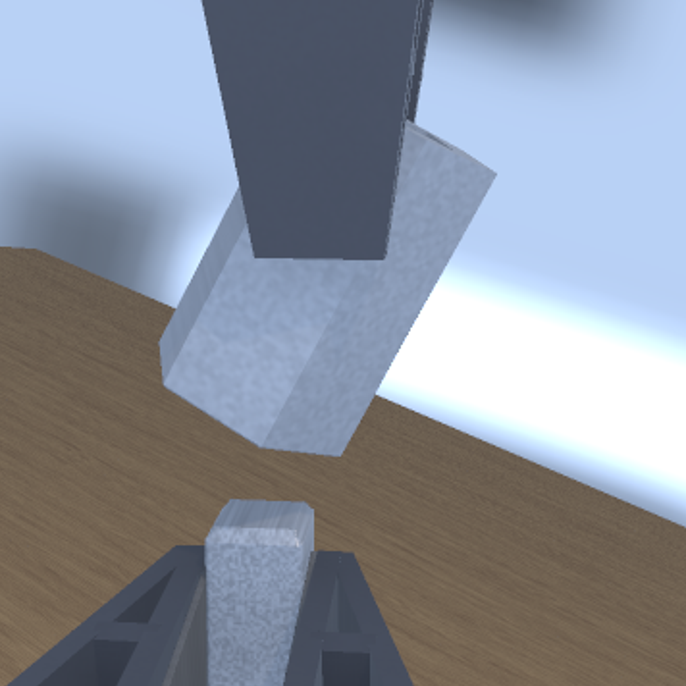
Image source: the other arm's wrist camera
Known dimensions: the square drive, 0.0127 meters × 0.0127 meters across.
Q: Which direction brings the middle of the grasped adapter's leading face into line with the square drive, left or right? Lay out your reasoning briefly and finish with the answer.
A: Leading end at x=247, y=399, square drive at x=261, y=513
Gap along the axis ≈ 15.5 mm
Pushed straight on, it lands at x=248, y=514
Its miss has a component of 13.6 px left
Scale that way ≈ 7.62 px/mm
Offset = 13.6 / 7.62 = 1.8 mm
Final answer: Right
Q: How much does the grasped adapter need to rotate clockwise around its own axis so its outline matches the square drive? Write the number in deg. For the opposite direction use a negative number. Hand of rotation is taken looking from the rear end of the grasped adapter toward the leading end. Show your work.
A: Across its leading end, its midline runs from x=159, y=364 to x=329, y=433
Matched to the square drive, that would run from x=163, y=354 to x=330, y=445
So it's rolled about 18° counterclockwise
Final answer: +18
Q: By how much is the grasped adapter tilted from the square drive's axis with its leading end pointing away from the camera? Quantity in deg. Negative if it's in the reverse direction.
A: +5
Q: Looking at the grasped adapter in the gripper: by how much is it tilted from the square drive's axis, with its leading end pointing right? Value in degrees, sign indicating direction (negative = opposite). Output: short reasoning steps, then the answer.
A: Leading end at x=247, y=399
20 mm back along its center line: x=318, y=266
If it were straight, that would be at x=245, y=247
The difference has a component of 72.2 px right
At about 7.9 px/mm, that's 72.2 / 7.9 = 9.1 mm
Its rear end leans asin(9.1 / 20) = 27° that way, so its leading end points left
Final answer: -27
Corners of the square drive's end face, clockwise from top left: x=230, y=497, x=306, y=500, x=295, y=531, x=213, y=527
